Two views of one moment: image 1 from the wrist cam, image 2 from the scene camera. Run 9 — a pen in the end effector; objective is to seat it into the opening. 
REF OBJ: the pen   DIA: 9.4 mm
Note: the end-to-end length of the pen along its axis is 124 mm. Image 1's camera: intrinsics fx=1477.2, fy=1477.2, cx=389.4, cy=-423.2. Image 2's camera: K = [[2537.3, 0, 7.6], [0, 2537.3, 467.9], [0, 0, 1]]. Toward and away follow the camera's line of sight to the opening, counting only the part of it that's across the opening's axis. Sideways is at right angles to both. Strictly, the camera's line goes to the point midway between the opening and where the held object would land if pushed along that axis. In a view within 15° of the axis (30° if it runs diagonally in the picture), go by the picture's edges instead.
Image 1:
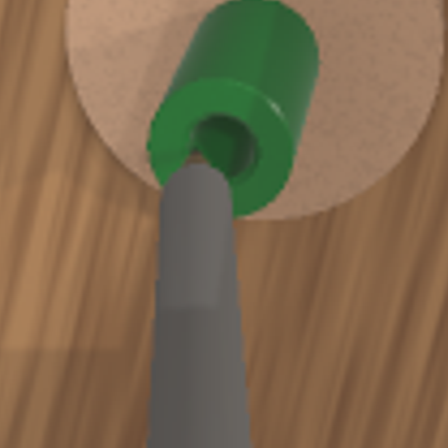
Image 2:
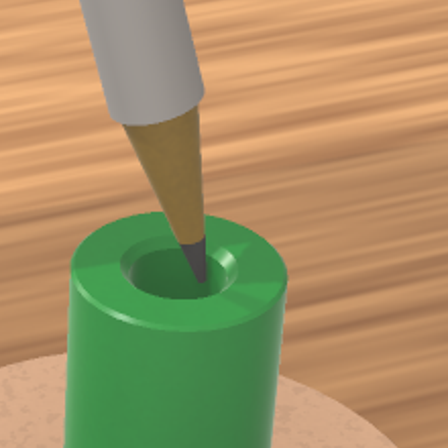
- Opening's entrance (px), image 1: [219, 150]
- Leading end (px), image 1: [195, 151]
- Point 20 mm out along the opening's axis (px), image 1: [191, 225]
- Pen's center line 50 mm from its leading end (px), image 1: [197, 290]
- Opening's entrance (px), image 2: [179, 266]
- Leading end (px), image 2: [202, 280]
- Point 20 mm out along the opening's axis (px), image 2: [190, 92]
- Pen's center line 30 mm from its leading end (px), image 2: [133, 11]
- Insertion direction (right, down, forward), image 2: [-0.02, 0.79, 0.61]
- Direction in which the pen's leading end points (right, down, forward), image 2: [0.25, 0.80, 0.54]
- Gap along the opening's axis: 0 mm
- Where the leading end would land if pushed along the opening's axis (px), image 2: [202, 282]
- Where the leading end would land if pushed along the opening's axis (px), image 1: [195, 150]
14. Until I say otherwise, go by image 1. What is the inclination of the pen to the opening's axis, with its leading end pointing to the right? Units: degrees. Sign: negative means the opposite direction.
-7
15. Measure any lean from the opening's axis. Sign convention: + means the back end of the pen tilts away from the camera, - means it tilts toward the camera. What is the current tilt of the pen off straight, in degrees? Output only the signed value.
-14
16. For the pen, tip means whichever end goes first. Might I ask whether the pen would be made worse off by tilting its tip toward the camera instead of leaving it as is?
No
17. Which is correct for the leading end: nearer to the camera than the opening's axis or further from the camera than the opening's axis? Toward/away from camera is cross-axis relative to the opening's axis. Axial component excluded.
Further
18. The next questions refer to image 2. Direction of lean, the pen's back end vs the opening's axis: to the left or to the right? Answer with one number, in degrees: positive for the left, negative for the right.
+16
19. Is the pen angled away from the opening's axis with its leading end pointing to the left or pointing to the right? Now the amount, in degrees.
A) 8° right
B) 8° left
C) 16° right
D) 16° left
C
